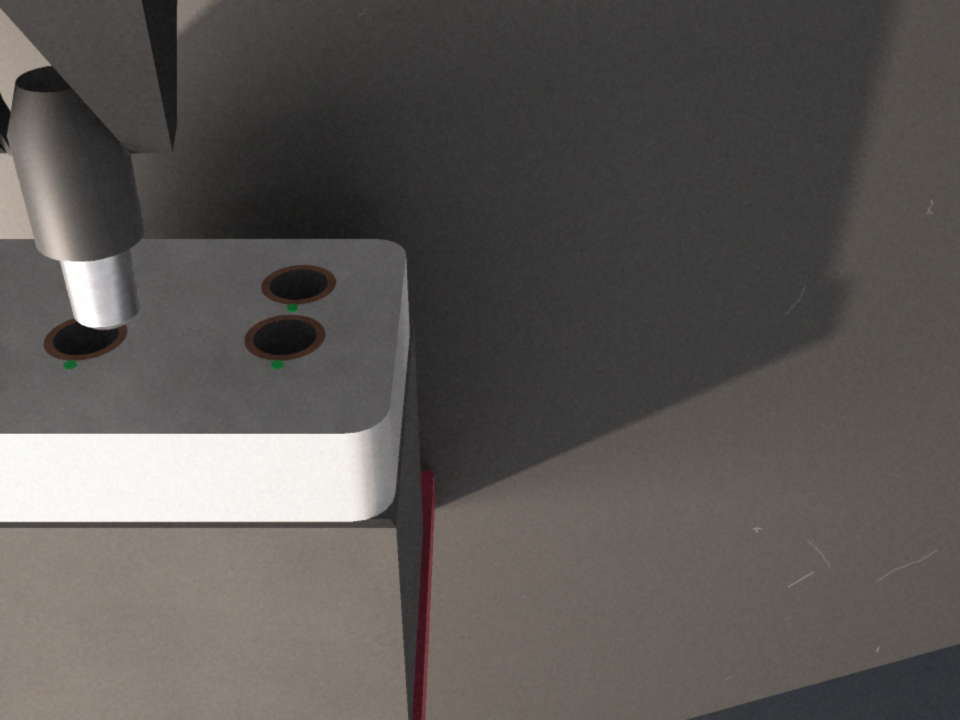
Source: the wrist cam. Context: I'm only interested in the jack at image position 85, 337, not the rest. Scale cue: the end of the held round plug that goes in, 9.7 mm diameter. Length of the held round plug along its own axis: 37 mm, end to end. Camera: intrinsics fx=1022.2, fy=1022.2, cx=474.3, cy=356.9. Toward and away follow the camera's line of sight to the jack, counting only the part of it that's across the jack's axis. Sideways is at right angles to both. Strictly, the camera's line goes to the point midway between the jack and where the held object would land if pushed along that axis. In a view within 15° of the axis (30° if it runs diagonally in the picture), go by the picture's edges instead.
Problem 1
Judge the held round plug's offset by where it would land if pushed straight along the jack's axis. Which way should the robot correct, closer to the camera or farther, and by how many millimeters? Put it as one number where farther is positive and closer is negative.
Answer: +13.2 mm
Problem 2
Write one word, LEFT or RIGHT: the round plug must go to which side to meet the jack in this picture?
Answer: LEFT
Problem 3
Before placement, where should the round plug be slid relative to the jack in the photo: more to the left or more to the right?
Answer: It should be slid more to the left.
